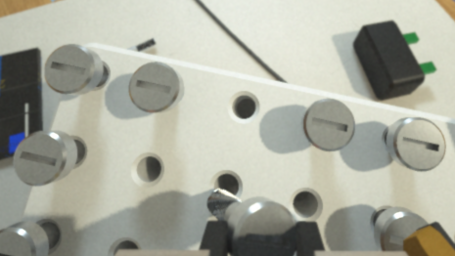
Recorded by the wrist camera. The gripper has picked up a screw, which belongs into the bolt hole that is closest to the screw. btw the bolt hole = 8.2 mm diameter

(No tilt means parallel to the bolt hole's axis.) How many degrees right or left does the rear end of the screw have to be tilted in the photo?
21.9° left.

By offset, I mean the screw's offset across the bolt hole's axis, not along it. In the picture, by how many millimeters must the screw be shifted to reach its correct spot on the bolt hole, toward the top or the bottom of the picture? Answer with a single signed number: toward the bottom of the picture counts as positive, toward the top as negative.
-4.0 mm

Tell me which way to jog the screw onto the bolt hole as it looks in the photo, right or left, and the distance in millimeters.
Right, 2.1 millimeters
